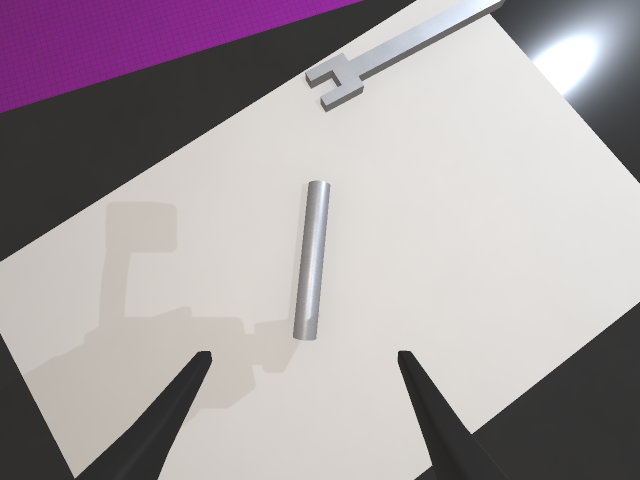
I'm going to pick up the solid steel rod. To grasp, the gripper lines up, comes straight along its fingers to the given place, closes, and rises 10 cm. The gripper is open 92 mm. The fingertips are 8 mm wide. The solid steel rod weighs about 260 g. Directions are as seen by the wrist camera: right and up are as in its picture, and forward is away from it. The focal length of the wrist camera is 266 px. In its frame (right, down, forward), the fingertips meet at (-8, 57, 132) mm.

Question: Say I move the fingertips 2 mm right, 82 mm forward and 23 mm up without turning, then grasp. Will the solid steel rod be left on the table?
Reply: No.

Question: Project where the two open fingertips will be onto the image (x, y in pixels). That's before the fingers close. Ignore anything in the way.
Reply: (255, 282) and (370, 282)

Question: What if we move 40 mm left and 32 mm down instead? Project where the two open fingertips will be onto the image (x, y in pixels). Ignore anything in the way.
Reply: (130, 421) and (316, 421)

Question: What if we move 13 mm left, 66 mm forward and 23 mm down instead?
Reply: (230, 349) and (354, 348)

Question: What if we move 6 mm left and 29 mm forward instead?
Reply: (220, 335) and (373, 335)

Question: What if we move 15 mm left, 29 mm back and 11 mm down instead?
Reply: (141, 419) and (380, 419)

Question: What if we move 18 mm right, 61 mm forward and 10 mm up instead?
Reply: (271, 305) and (398, 305)

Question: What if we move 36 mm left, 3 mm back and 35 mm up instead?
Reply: (133, 286) and (324, 286)

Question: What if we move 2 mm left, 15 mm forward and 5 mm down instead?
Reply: (218, 353) and (385, 353)

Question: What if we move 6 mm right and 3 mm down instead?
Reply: (222, 363) and (409, 363)
